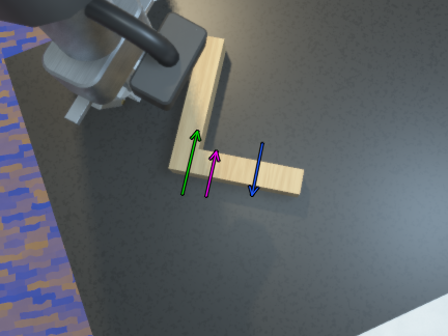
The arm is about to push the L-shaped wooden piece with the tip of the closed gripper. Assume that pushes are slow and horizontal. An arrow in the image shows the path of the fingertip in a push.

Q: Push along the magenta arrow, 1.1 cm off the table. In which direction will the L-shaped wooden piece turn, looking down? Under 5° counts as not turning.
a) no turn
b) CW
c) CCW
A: a
